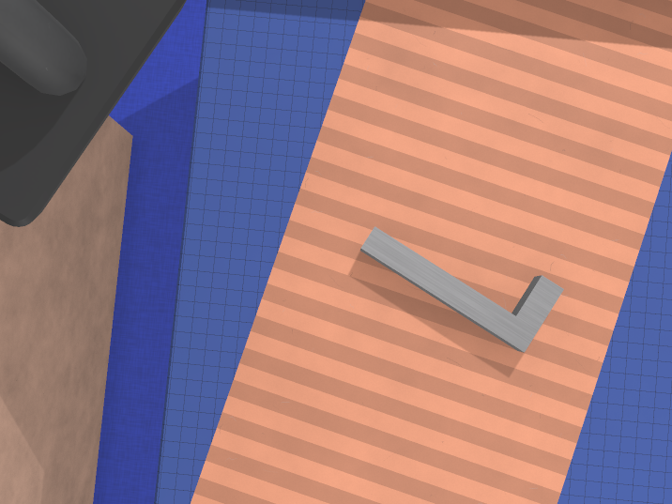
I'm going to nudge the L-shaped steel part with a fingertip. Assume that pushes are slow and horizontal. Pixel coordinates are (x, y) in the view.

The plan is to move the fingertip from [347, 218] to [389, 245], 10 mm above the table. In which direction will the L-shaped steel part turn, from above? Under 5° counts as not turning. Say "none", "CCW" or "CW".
none
